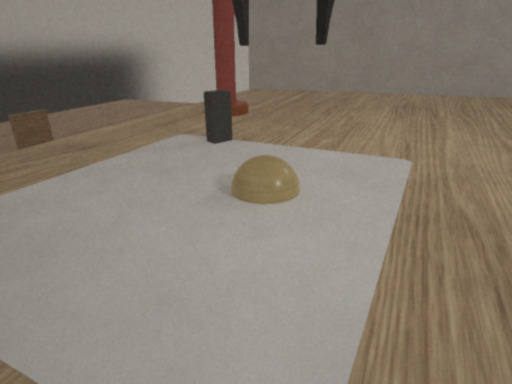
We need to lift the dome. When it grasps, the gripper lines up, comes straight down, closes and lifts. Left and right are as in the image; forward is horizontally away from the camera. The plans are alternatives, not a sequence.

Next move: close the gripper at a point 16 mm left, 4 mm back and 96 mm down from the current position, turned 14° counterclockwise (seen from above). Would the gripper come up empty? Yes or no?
Yes

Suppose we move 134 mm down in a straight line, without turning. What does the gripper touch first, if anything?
The dome
